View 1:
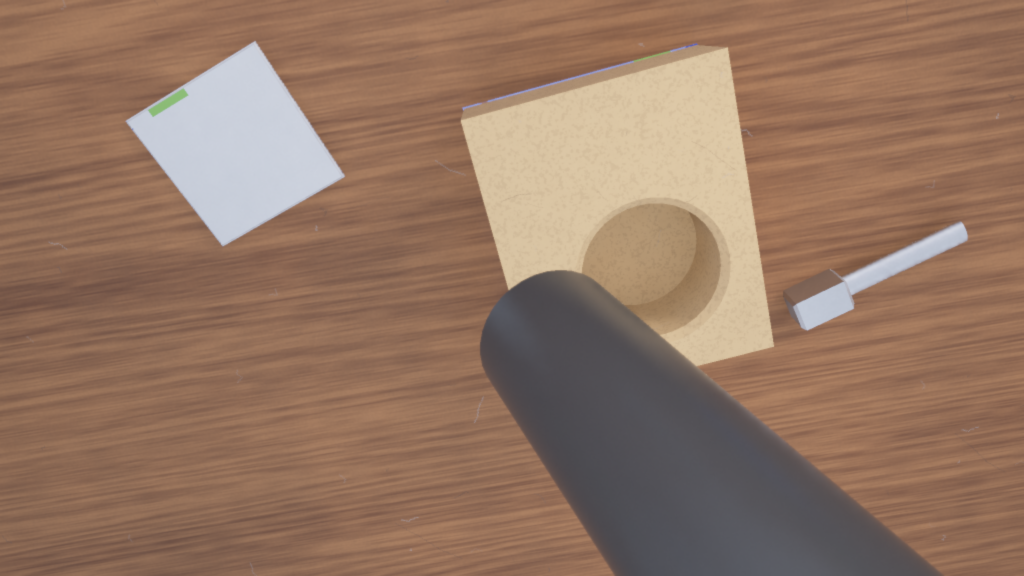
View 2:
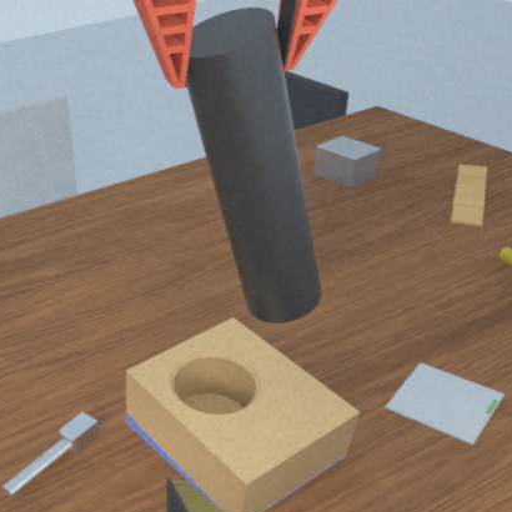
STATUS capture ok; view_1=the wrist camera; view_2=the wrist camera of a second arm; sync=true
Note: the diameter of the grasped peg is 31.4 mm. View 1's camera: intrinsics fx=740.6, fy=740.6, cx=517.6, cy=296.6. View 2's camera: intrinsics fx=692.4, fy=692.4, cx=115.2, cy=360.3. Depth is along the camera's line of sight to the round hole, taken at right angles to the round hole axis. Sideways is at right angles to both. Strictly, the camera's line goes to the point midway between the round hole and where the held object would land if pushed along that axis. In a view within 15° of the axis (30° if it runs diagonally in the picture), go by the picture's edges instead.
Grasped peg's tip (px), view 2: [283, 297]
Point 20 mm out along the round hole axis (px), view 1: [670, 300]
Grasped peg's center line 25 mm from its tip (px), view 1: [601, 396]

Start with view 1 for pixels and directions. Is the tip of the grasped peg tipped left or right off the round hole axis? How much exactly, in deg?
Left, 14 deg

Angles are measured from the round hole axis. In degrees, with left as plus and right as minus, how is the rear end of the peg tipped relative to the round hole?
-14°
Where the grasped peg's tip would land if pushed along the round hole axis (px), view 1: [538, 281]
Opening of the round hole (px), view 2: [214, 381]
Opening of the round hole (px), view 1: [653, 274]
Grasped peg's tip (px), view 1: [550, 338]

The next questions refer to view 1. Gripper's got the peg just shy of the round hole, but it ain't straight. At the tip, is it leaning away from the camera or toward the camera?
Toward

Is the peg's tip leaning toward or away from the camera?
It's leaning toward the camera.
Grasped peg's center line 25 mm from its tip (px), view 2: [273, 251]
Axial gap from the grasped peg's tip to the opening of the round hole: 37.7 mm
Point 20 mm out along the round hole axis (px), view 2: [218, 348]
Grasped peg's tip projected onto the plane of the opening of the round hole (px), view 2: [271, 362]
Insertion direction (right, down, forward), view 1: [-0.04, -0.34, 0.94]
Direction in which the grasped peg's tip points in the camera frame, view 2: [0.33, 0.67, 0.67]

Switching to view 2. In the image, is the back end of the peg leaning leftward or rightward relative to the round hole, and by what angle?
Leftward, 17°

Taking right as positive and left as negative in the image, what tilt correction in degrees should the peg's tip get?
-17°
